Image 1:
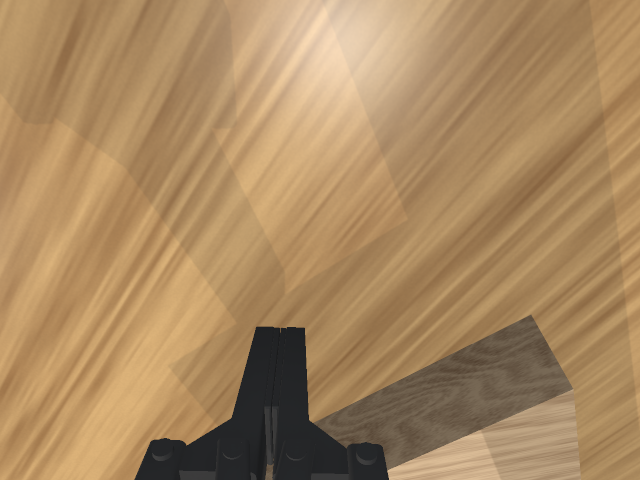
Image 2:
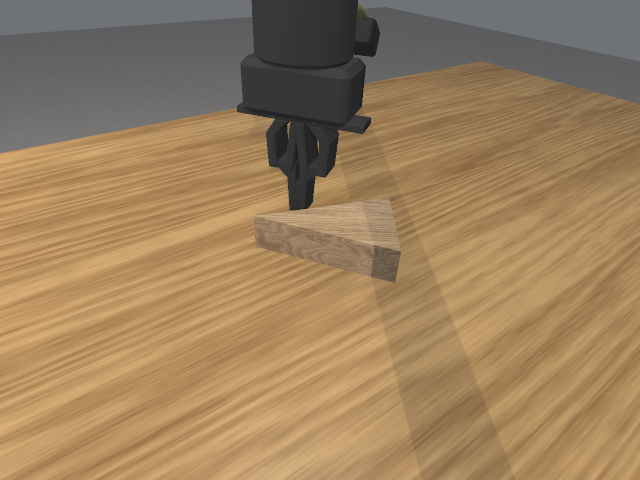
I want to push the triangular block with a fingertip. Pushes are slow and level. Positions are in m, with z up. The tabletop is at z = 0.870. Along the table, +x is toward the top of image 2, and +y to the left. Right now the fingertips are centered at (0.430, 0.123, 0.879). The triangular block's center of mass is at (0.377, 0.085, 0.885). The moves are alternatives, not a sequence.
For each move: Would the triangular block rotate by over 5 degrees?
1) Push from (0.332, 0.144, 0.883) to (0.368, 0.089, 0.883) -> No.
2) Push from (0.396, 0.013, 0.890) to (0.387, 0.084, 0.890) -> Yes.
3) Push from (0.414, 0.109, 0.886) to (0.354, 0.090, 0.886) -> Yes.
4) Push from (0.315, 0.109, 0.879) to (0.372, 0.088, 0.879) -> No.
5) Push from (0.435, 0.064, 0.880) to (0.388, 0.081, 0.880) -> Yes.
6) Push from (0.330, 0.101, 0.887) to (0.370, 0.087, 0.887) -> No.
